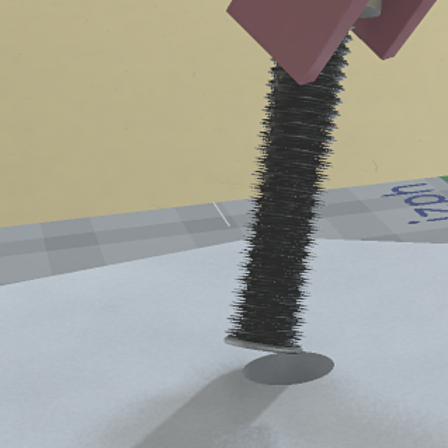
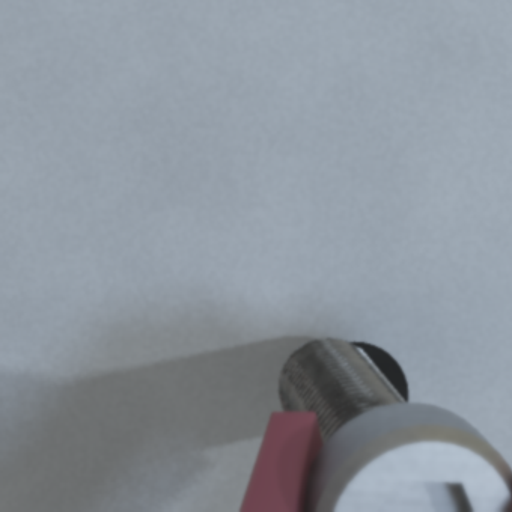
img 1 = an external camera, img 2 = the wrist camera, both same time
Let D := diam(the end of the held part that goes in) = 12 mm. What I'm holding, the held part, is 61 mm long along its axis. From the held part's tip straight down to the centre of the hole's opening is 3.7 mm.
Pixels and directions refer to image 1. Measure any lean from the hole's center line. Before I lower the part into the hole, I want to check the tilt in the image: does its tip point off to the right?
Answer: No
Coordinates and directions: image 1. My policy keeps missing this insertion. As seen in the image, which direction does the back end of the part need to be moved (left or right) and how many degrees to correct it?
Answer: Left, 13 degrees
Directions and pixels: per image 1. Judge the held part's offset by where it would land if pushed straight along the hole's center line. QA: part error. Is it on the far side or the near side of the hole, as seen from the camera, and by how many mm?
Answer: Near side, 1 mm
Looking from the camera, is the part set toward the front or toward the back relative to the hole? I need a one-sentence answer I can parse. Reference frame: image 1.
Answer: It is set toward the front.
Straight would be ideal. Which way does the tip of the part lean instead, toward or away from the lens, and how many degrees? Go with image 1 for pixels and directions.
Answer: Toward the lens, 16°
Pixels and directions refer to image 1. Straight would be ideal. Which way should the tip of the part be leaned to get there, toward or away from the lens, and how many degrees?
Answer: Away from the lens, 16°
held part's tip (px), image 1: (262, 348)
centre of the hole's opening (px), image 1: (288, 367)
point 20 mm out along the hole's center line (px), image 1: (281, 235)
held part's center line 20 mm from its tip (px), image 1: (285, 211)
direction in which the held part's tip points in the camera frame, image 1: [-0.15, 0.98, -0.16]
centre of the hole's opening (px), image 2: (356, 393)
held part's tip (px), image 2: (325, 382)
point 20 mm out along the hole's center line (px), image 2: (319, 432)
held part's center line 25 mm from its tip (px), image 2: (357, 432)
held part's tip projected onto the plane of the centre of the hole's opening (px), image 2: (332, 376)
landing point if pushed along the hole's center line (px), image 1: (264, 372)
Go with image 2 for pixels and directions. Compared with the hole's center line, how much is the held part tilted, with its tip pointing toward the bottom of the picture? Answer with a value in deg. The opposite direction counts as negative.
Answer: -1
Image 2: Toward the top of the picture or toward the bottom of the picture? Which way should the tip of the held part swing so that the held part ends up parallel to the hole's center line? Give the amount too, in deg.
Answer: down, 1 degree
